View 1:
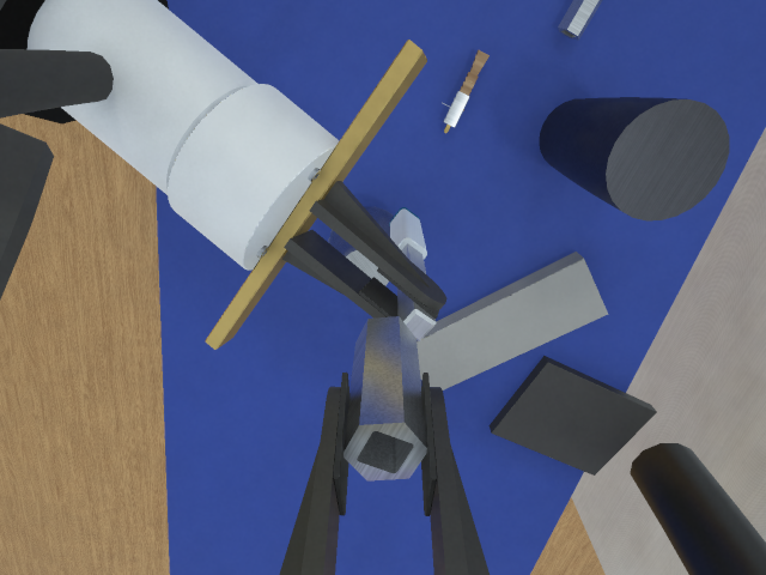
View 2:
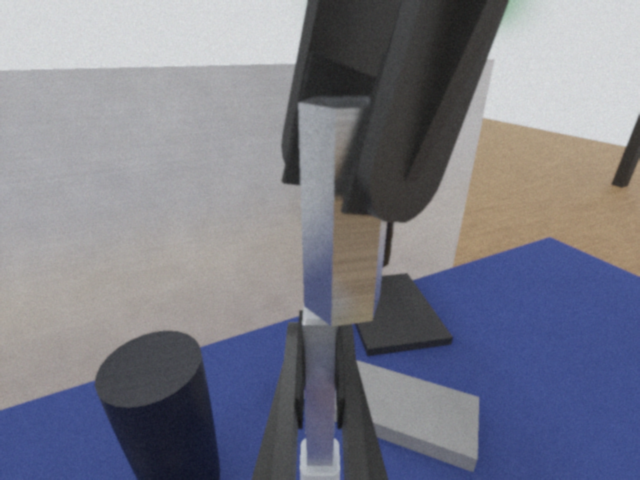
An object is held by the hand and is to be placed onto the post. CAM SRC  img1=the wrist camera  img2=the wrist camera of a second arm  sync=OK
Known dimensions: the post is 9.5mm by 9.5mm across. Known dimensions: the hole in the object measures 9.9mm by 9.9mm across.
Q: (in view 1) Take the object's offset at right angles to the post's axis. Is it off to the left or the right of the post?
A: left
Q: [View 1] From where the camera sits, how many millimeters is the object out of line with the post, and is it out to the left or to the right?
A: 10.6 mm, to the left
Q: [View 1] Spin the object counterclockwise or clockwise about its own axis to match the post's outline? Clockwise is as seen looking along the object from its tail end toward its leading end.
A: clockwise
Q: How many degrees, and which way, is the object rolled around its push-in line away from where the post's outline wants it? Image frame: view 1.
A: 11.9° counterclockwise.
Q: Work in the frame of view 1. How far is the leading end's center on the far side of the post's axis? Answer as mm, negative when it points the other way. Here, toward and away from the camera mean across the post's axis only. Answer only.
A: -1.9
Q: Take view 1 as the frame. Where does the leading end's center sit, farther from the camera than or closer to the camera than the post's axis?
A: closer
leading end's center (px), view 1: [385, 339]
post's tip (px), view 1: [417, 327]
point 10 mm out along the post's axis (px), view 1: [419, 343]
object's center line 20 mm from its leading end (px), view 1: [385, 378]
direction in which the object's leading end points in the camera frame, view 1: [0.01, -0.43, 0.90]
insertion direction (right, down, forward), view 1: [0.01, -0.43, 0.90]
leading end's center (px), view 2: [342, 302]
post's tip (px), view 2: [319, 310]
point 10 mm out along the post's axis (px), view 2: [319, 281]
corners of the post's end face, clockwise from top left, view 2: [306, 301], [333, 301], [334, 319], [305, 319]
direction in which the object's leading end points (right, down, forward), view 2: [0.00, 0.88, 0.47]
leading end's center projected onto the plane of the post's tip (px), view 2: [341, 333]
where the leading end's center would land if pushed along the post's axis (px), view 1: [385, 323]
